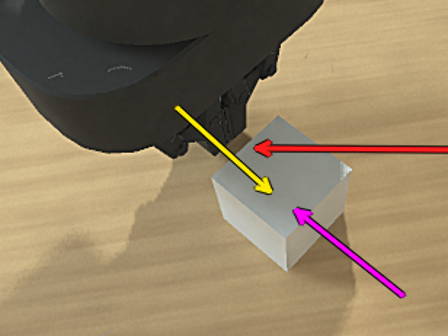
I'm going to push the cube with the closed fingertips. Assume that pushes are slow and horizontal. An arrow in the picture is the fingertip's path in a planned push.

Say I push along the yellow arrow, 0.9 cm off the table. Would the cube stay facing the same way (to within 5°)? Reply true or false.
true
